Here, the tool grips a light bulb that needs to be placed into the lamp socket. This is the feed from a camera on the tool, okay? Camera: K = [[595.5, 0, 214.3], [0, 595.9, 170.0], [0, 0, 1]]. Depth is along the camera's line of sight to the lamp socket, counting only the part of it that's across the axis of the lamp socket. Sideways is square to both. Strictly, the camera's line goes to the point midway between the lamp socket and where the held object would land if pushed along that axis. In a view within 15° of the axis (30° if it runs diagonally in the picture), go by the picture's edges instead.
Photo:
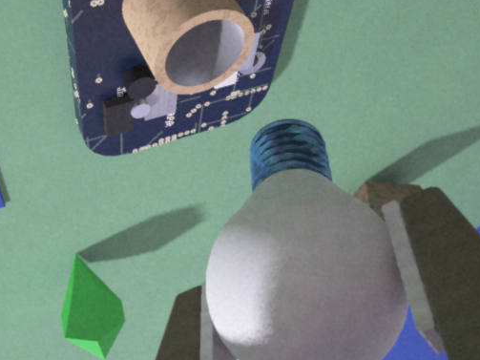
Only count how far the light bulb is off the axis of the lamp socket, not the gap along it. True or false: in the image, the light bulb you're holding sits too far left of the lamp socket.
False
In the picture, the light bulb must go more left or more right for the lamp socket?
More left
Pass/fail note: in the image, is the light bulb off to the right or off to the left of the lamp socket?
Off to the right
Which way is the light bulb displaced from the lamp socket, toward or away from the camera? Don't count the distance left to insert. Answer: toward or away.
away
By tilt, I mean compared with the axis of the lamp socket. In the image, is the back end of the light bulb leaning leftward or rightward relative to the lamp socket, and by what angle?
Leftward, 16.2°
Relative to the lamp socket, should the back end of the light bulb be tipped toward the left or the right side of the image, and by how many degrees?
Toward the right side, 16.2 degrees
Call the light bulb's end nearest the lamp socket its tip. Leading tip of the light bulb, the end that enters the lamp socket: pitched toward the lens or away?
Away
